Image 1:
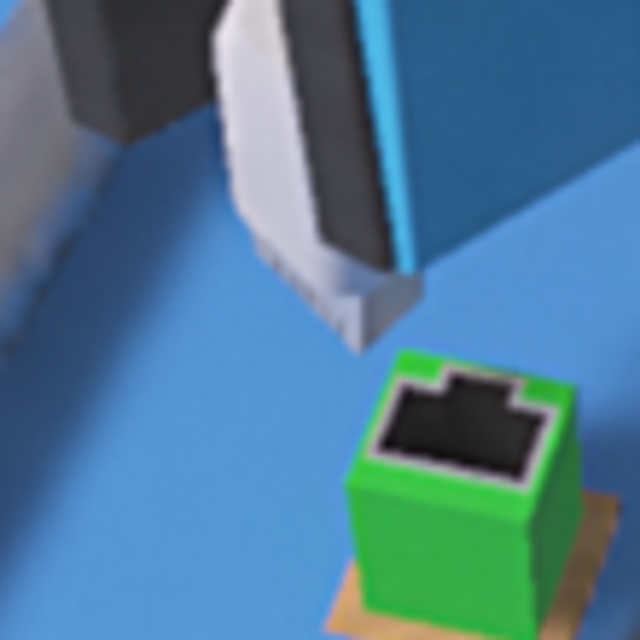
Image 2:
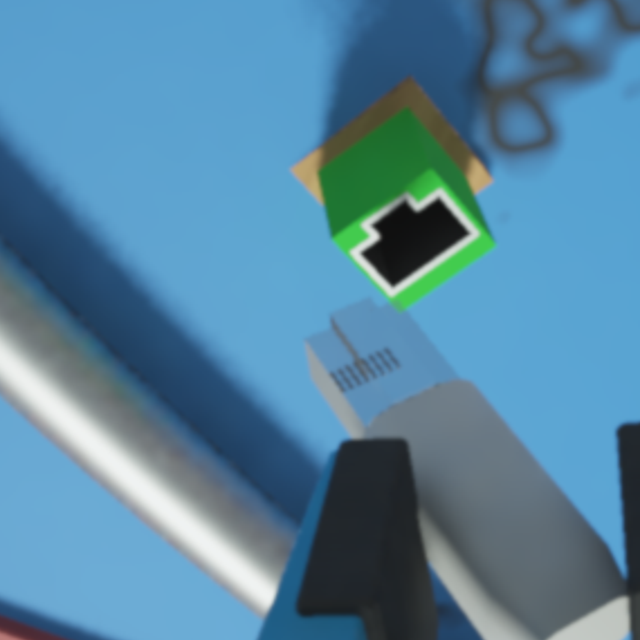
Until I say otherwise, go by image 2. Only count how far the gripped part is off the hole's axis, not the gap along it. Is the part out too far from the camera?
Yes
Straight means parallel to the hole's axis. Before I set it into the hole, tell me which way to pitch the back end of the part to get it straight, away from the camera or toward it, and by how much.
Toward the camera by 13°
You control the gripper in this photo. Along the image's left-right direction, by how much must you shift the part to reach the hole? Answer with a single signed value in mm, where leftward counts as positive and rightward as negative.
-9.8 mm
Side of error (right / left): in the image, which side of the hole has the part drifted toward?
Left
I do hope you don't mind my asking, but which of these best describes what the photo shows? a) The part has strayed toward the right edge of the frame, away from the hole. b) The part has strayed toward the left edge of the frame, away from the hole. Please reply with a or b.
b
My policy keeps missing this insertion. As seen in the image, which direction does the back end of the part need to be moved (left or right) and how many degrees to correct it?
Left, 17 degrees
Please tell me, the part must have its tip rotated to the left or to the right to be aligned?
To the right.
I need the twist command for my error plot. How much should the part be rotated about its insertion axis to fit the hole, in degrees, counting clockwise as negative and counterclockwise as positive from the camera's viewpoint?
29°
